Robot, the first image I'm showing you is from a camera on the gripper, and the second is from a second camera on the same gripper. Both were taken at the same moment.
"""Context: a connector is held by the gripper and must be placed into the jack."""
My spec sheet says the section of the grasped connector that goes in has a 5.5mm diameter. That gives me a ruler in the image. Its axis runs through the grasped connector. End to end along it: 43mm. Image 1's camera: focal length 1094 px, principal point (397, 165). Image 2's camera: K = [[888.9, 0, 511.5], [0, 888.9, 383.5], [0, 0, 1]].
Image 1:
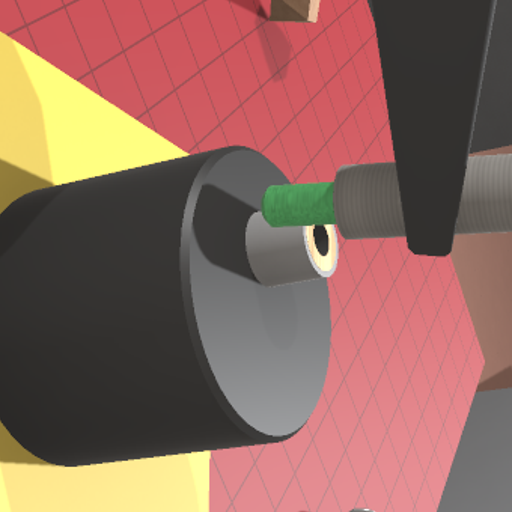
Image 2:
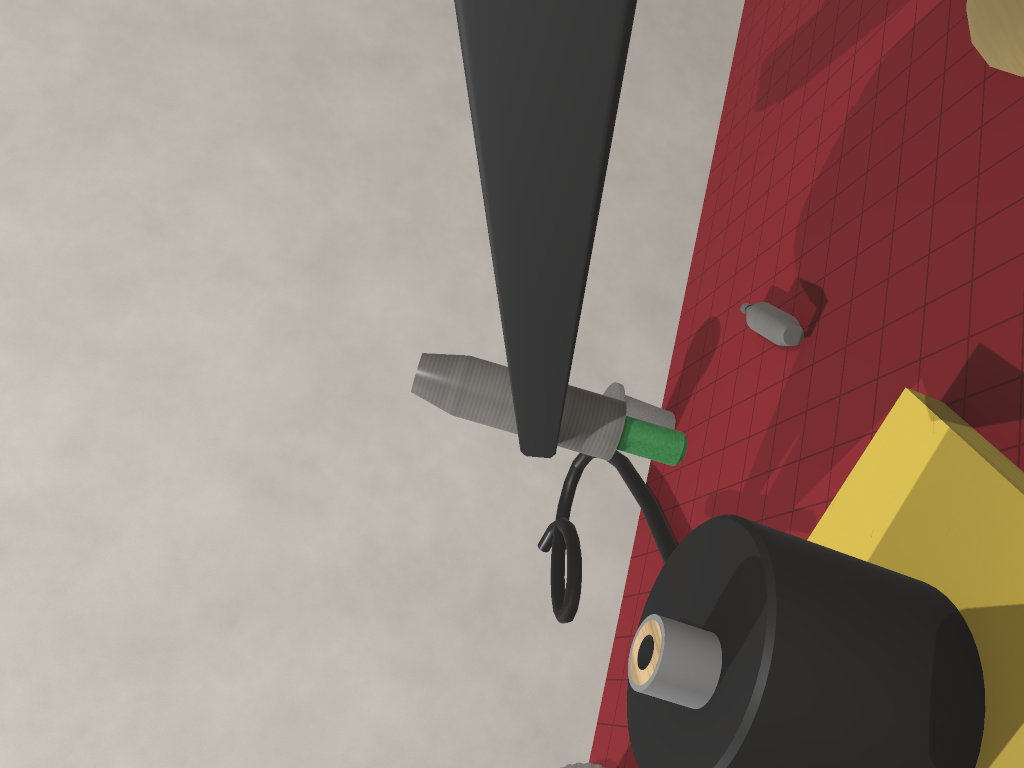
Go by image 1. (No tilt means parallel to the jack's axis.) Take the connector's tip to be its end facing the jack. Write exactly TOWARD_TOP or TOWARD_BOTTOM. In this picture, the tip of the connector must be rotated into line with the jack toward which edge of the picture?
TOWARD_BOTTOM
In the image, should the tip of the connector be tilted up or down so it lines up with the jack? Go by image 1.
down
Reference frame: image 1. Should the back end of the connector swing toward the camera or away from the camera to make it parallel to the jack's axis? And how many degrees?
toward, 4 deg
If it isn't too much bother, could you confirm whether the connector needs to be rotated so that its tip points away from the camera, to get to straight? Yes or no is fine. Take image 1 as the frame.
Yes
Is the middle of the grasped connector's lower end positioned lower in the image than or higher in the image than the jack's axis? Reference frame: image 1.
higher
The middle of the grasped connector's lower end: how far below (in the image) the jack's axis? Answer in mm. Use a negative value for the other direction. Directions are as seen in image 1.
-6
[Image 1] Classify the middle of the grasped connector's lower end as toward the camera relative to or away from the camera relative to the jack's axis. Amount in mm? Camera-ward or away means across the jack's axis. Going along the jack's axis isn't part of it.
toward, 33 mm
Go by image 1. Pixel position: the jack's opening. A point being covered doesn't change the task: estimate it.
(321, 238)
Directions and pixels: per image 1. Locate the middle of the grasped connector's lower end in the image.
(266, 206)
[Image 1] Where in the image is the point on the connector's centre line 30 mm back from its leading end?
(491, 194)
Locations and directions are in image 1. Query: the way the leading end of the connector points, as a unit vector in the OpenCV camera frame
[-0.96, 0.06, 0.28]
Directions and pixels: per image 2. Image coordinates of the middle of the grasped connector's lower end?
(682, 450)
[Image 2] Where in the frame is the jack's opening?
(645, 652)
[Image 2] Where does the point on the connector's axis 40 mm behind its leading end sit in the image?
(436, 378)
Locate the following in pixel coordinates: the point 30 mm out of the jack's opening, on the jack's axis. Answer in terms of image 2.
(475, 598)
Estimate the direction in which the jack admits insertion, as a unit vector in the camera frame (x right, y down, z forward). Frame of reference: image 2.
[0.92, 0.34, 0.19]
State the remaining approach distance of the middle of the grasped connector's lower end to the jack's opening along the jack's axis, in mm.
8 mm
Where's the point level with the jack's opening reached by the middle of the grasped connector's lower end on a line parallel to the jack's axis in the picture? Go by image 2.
(729, 467)
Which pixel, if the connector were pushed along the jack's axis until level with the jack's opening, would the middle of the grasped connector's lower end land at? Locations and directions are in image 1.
(212, 217)
